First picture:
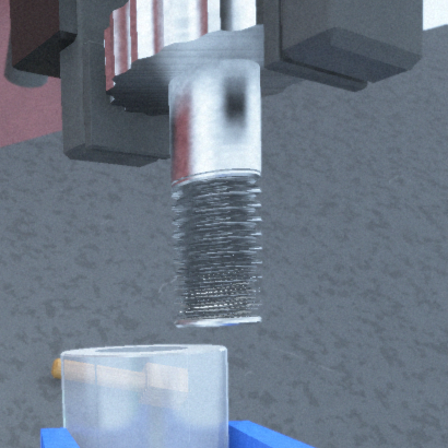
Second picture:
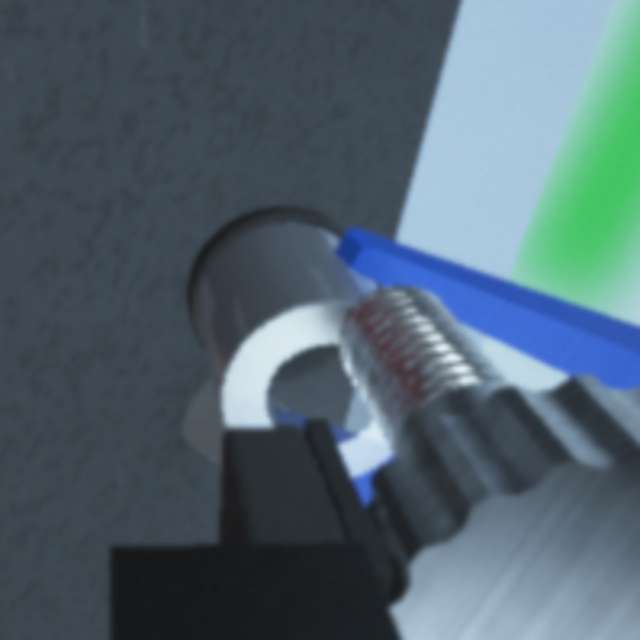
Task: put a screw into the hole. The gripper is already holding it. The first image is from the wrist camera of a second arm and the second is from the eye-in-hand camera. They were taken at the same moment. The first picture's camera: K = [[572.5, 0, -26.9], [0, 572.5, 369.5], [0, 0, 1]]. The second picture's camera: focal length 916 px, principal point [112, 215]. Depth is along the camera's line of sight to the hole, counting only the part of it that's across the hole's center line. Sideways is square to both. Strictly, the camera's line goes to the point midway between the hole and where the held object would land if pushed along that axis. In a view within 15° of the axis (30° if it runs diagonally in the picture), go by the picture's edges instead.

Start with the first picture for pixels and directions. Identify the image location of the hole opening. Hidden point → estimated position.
[140, 349]
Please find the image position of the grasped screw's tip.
[217, 325]
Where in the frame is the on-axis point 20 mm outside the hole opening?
[137, 244]
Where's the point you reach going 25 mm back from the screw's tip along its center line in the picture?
[214, 191]
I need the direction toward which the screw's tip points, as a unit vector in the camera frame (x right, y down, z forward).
[0.05, 1.00, 0.08]
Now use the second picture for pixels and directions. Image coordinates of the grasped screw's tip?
[393, 334]
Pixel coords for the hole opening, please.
[324, 396]
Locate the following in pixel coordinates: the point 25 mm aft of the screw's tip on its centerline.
[461, 435]
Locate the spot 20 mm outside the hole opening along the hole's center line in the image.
[361, 479]
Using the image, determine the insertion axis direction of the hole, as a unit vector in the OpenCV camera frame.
[-0.02, -0.33, 0.94]
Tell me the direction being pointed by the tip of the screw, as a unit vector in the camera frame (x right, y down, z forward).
[-0.02, -0.33, 0.94]
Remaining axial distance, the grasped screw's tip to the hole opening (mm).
3.9 mm
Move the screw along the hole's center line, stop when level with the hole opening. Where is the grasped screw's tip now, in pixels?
[385, 321]
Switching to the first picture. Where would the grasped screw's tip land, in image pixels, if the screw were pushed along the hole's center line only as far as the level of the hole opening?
[217, 345]
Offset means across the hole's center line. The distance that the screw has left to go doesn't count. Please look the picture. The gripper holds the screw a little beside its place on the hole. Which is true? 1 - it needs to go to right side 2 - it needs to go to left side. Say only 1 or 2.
2
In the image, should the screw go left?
Yes
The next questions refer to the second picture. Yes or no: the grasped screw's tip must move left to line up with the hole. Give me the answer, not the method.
yes
